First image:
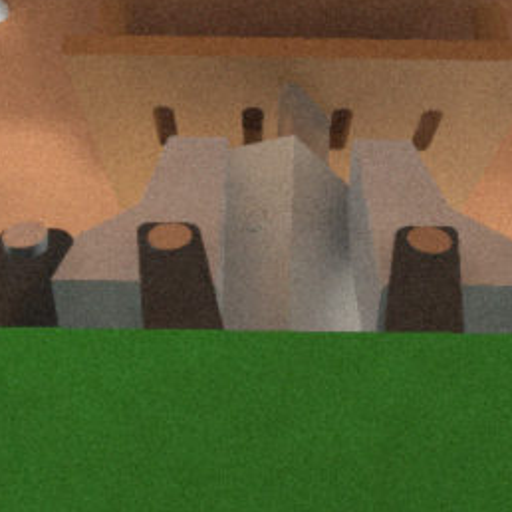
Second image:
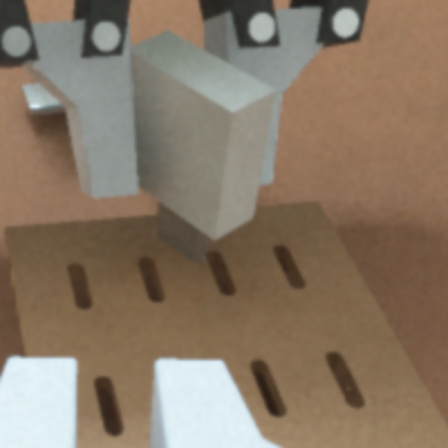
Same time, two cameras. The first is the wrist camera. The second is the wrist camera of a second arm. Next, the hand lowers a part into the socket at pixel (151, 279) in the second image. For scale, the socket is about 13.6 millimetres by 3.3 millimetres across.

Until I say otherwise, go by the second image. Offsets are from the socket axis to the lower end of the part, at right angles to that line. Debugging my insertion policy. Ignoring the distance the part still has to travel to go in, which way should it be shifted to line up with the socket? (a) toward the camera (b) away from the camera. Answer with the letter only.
a

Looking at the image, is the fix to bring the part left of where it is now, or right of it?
The fix is to bring it left.

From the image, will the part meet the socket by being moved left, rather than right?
Yes

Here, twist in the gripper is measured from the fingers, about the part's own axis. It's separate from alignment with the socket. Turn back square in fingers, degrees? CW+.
+30°

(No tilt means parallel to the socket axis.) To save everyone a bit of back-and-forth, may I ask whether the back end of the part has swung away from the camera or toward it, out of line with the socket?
Toward

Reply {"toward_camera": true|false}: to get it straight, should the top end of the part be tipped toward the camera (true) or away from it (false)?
{"toward_camera": false}

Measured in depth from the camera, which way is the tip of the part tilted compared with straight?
Away from the camera

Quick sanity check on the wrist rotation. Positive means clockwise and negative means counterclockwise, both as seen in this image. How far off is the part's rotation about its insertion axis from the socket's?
-30°
